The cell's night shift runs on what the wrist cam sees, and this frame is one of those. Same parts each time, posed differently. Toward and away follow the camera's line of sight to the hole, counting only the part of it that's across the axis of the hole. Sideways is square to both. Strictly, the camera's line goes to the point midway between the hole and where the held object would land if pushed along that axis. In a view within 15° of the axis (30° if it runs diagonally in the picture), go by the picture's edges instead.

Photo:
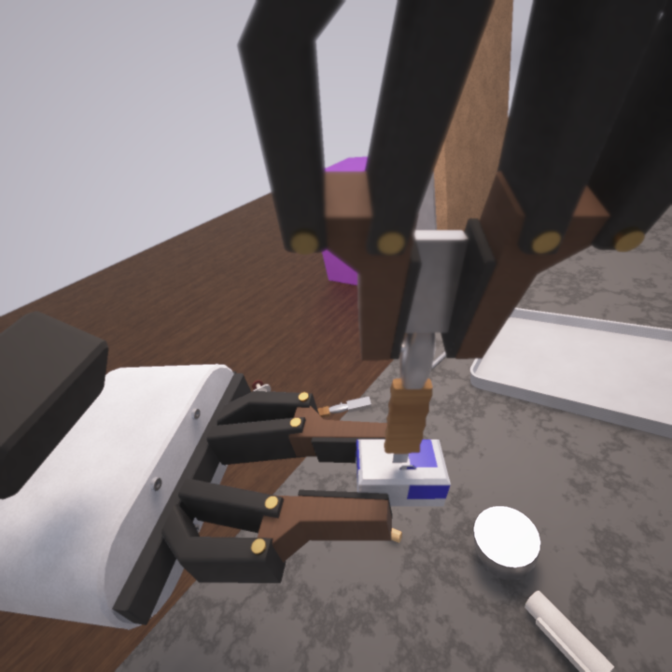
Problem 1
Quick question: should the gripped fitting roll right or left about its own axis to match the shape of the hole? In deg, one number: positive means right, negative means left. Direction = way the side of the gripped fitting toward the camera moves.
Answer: -1
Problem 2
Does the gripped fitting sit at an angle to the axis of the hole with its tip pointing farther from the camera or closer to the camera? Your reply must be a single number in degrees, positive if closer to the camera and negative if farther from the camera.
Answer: 0
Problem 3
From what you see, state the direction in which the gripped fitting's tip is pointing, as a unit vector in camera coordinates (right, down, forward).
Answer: [-0.01, 0.79, 0.61]
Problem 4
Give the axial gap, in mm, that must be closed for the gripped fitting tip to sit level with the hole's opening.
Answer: 2 mm

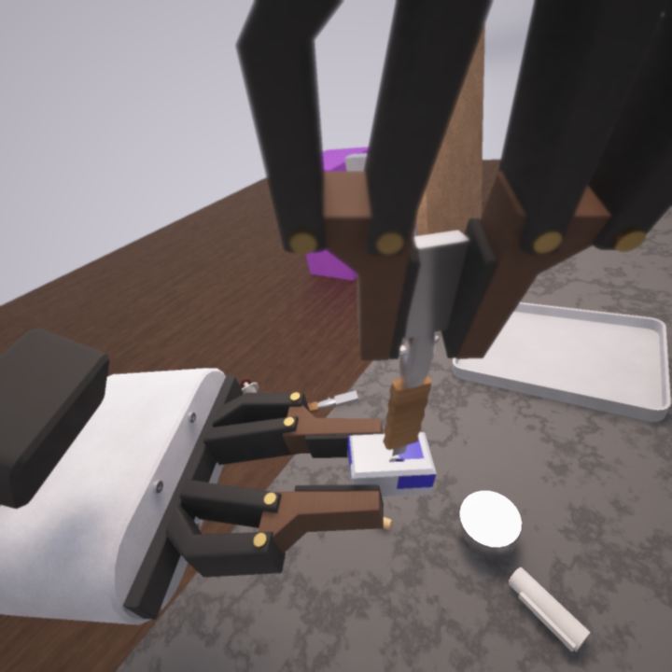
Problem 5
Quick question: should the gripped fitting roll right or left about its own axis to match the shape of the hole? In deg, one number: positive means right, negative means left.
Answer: -15
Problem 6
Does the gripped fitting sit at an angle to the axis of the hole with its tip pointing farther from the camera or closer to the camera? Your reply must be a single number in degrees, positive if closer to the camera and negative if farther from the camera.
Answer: -2
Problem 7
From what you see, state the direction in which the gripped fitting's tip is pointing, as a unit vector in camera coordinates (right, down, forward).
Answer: [-0.01, 0.76, 0.66]
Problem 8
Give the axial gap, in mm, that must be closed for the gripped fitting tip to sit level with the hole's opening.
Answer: 9 mm

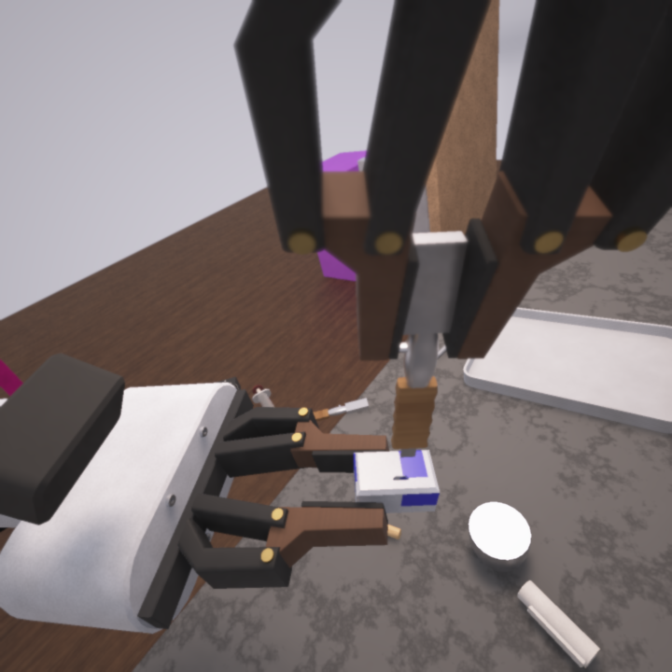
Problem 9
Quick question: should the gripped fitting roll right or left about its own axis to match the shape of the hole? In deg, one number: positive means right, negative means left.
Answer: 0
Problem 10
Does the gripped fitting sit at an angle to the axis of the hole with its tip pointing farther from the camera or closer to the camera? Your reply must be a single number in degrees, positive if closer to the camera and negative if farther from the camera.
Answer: -2
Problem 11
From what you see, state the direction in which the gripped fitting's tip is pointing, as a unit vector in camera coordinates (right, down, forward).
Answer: [0.04, 0.77, 0.64]
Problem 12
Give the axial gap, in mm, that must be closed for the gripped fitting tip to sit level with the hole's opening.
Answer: 17 mm

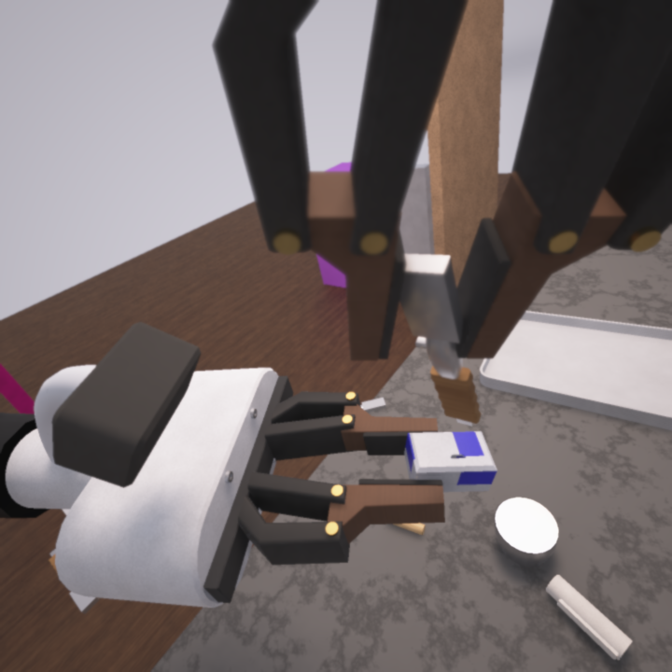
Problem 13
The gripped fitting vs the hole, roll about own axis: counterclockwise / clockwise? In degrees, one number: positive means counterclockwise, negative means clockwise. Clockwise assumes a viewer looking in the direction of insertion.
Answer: -30
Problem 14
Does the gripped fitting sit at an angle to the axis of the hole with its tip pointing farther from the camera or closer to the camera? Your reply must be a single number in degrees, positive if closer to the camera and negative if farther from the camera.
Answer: -23
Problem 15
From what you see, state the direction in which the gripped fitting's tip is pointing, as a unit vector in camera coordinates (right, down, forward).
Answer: [0.36, 0.57, 0.74]
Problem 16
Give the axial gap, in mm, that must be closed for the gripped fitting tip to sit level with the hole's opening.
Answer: 18 mm

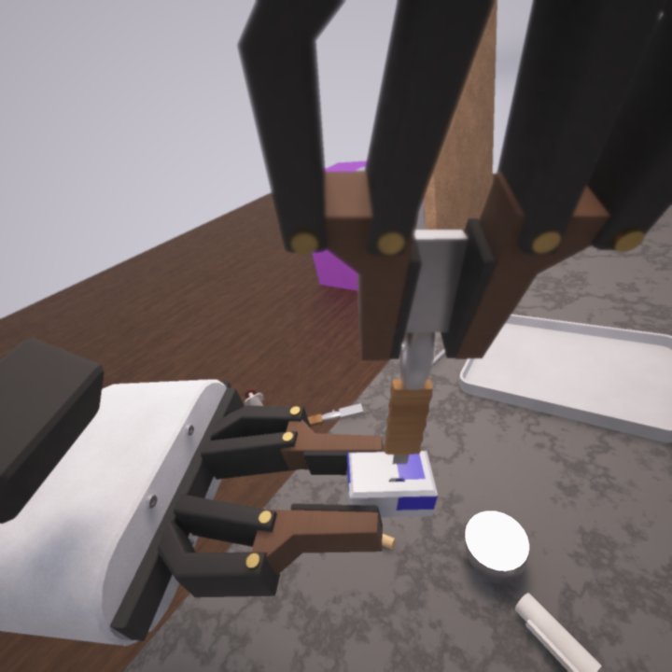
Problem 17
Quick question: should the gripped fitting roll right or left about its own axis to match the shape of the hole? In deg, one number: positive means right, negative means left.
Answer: 0
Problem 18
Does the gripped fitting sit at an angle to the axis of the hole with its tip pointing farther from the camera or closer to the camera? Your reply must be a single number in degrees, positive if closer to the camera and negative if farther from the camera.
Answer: 0
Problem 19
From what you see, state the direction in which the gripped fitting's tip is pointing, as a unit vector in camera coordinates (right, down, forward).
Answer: [-0.01, 0.80, 0.60]
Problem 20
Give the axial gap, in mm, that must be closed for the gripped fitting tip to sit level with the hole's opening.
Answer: 10 mm

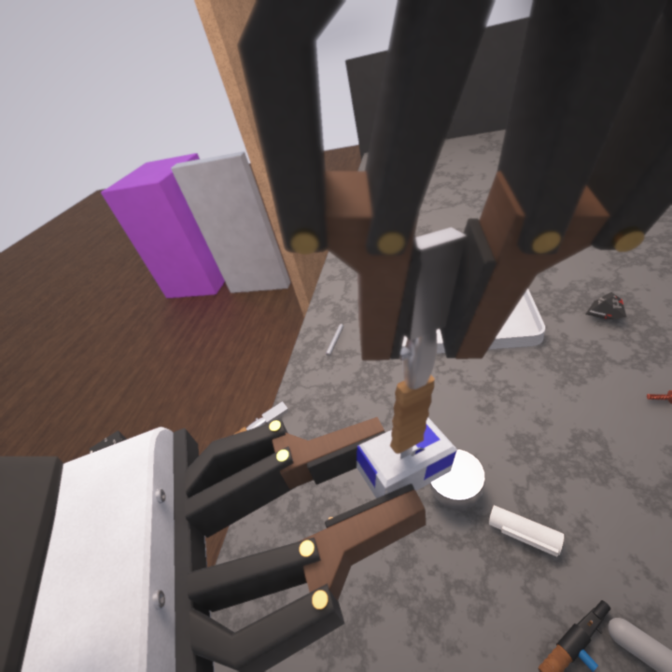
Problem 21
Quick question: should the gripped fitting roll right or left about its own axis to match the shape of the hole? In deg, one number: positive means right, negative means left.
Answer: -1
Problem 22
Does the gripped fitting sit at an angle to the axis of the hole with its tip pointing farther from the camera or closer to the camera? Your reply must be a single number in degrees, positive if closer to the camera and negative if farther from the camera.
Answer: -2
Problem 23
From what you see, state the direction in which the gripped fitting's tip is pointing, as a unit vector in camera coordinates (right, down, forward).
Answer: [0.03, 0.77, 0.64]
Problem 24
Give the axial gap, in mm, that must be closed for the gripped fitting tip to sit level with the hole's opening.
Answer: 0 mm
